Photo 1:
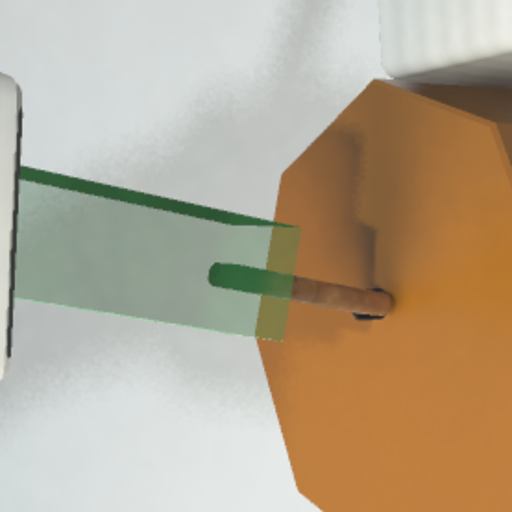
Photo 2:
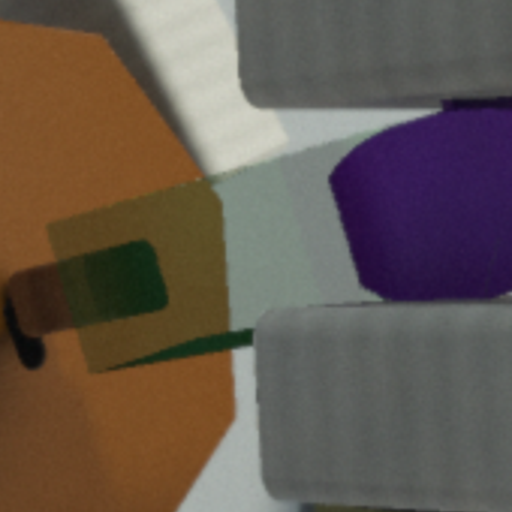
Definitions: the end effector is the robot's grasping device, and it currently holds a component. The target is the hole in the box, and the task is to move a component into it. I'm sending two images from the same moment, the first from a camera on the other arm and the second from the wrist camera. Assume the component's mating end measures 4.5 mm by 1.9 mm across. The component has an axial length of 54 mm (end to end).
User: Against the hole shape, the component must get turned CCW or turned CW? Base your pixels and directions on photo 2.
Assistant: CCW
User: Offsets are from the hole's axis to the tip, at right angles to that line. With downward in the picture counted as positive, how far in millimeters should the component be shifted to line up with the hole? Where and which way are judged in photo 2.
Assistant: +2 mm
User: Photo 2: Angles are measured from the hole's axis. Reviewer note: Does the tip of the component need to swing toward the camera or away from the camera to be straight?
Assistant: The tip needs to swing 10° toward the camera.
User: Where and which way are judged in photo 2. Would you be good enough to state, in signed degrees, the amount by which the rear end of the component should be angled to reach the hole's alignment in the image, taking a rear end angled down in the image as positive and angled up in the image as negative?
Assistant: +2°
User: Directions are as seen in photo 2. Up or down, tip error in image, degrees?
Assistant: Down 2°
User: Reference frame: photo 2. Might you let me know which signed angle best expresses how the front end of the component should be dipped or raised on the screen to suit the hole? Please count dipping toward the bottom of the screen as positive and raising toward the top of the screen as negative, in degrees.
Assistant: -2°
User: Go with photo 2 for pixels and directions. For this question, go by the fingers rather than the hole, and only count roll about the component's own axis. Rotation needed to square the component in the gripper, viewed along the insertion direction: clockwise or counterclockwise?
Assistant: Clockwise
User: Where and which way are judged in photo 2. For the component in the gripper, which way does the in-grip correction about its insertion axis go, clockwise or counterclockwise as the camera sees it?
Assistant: clockwise
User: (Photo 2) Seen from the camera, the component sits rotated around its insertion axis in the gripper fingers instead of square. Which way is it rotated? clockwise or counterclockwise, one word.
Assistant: counterclockwise
